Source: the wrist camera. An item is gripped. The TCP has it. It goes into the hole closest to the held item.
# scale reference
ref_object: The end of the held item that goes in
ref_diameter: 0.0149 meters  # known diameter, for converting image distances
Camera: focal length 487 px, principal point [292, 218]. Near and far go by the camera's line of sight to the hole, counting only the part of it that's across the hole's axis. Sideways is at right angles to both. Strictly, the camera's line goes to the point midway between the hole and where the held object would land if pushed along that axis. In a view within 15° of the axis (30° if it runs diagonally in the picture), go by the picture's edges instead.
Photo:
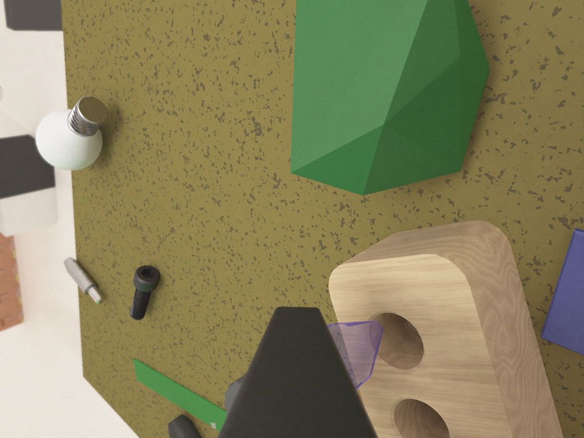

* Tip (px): [376, 327]
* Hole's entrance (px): [393, 342]
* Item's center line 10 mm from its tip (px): [354, 346]
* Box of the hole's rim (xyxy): [367, 314, 422, 371]
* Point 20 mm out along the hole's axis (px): [350, 382]
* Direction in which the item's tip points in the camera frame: [0.65, -0.29, 0.70]
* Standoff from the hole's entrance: 4 mm
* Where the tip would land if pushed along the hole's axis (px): [385, 320]
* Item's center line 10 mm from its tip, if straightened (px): [354, 345]

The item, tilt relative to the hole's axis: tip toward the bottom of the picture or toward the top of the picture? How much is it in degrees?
0°

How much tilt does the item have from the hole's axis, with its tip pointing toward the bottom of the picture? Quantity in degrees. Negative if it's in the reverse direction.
0

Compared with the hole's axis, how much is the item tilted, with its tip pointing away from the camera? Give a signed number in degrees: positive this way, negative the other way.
-2
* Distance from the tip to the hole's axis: 6 mm
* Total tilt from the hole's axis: 2°
